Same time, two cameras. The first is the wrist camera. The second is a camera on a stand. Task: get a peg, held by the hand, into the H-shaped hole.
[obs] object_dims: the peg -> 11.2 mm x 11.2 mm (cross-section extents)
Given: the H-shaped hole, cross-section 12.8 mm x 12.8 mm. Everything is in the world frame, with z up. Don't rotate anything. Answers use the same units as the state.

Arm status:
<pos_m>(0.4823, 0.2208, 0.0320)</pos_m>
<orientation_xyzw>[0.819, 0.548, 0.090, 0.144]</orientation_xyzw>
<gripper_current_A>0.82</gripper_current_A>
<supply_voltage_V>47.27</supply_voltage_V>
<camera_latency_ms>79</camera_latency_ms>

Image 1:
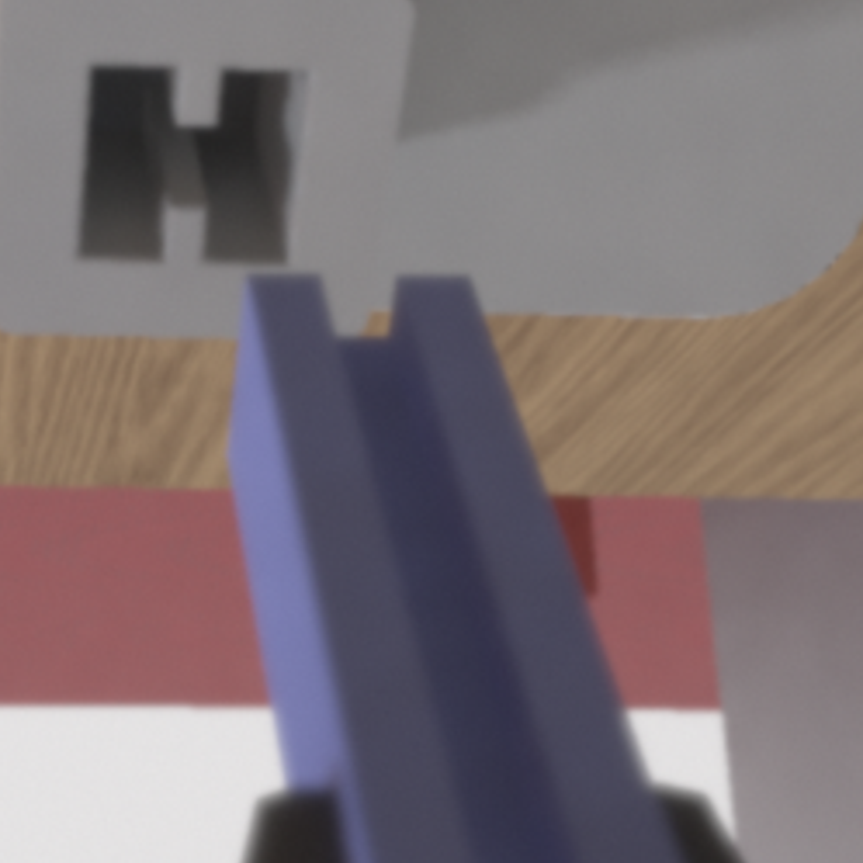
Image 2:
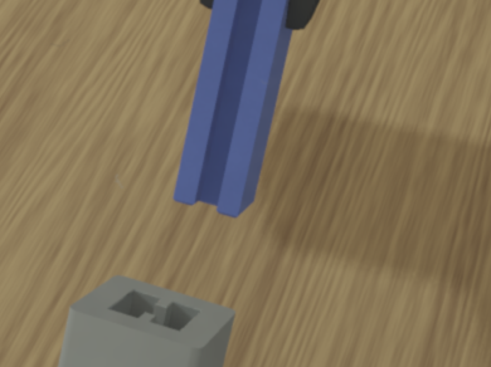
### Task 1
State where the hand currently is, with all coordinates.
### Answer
(0.4823, 0.2208, 0.0320)
